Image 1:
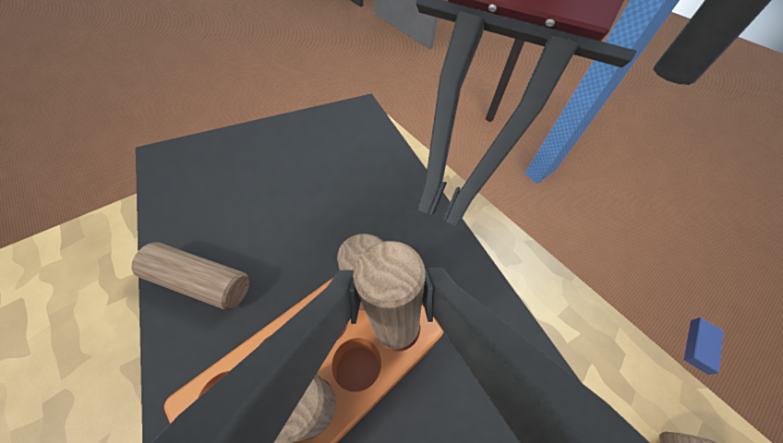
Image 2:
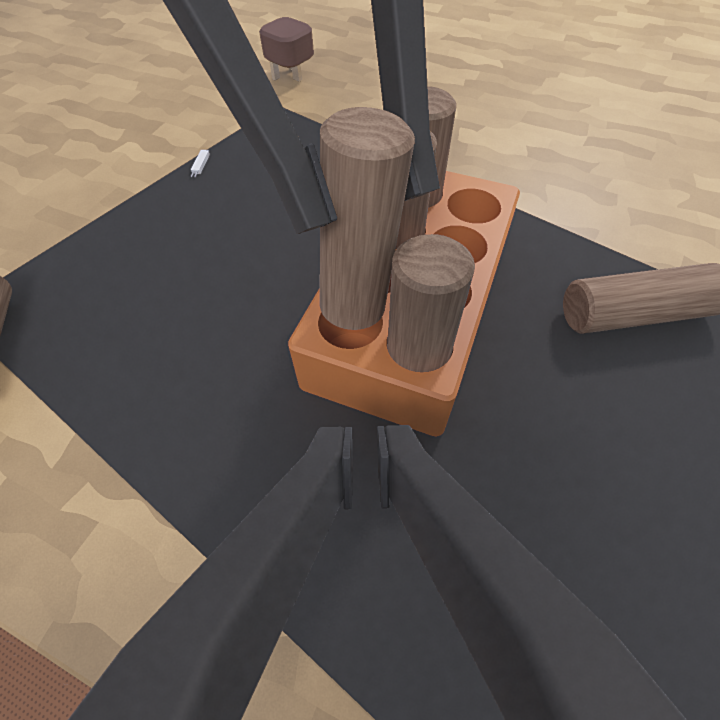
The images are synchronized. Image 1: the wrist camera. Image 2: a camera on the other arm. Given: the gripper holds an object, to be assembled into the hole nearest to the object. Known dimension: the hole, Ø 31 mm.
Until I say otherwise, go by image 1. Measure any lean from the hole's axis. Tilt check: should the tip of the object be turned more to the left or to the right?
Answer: left

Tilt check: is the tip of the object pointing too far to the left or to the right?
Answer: right

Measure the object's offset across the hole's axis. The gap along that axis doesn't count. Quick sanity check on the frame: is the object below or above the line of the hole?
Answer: Below

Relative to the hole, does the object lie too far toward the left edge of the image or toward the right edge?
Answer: It lies too far toward the left edge.

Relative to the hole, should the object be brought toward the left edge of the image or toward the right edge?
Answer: It should be brought toward the right edge.
